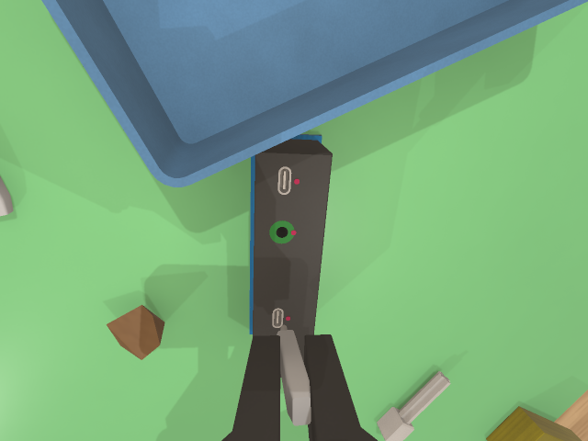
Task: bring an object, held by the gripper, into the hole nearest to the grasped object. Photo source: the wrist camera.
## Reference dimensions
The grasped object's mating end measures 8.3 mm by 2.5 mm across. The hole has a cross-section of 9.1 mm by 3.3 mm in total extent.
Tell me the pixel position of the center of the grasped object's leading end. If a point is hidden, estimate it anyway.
(283, 334)
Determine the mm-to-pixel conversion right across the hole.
2.3
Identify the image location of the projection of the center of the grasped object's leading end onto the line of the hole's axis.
(279, 336)
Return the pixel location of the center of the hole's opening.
(277, 318)
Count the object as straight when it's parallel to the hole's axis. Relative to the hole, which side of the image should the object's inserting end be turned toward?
Right
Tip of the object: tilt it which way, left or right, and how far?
3° to the right
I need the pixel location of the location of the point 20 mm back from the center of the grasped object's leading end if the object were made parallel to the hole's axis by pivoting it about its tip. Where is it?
(288, 375)
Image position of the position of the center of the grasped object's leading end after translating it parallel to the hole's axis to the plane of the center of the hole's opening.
(281, 317)
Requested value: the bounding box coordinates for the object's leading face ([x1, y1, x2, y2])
[280, 324, 286, 344]
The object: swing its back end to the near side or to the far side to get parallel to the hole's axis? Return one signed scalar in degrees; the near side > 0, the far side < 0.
-17
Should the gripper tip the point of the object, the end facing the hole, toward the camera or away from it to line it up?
Toward the camera
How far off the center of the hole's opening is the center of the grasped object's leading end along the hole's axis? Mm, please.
11 mm
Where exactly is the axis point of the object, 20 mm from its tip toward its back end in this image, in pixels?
(289, 360)
